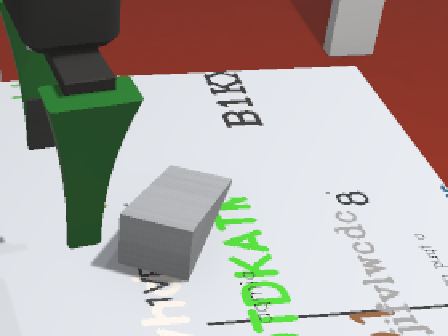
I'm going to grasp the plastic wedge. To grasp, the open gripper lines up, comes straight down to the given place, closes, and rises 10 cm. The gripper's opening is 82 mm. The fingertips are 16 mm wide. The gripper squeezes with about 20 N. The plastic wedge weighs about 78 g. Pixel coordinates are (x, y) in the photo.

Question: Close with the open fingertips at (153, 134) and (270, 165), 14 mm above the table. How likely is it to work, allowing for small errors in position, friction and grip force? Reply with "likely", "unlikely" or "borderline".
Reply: unlikely
